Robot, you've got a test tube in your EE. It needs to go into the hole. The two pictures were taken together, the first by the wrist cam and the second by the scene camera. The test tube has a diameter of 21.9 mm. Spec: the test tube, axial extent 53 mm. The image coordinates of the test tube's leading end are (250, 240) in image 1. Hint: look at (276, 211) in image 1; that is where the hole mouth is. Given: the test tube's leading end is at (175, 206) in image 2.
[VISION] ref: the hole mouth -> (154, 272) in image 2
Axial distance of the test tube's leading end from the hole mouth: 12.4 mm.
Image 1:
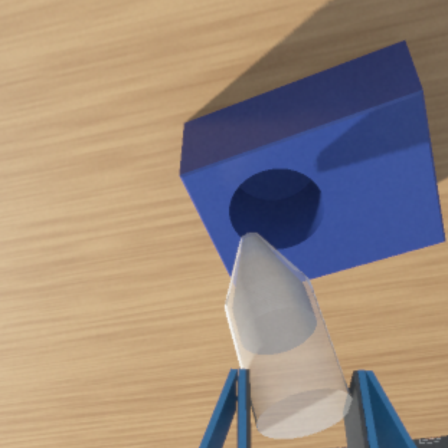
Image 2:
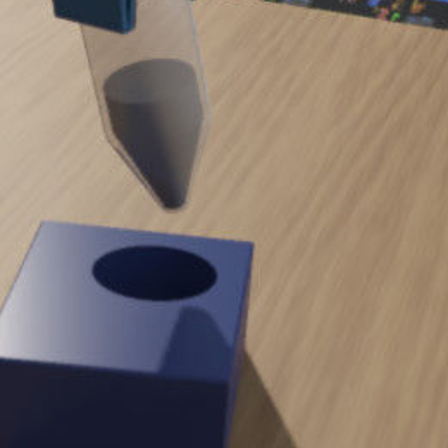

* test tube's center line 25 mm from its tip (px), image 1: (273, 316)
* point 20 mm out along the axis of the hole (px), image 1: (279, 259)
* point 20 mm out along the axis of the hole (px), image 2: (160, 184)
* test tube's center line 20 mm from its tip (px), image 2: (158, 123)
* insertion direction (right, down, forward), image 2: [-0.12, 0.91, 0.40]
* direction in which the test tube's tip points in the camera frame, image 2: [0.10, 0.84, 0.54]
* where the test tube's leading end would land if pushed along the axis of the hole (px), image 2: (171, 259)
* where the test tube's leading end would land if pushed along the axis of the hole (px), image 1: (249, 211)
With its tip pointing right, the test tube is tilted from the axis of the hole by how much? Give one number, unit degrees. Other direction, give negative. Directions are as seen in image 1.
-11.8
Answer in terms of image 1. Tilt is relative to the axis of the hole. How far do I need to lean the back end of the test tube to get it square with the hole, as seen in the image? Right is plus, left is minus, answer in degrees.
-11.8°
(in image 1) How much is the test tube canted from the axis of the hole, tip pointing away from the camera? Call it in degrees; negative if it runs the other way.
-9.6
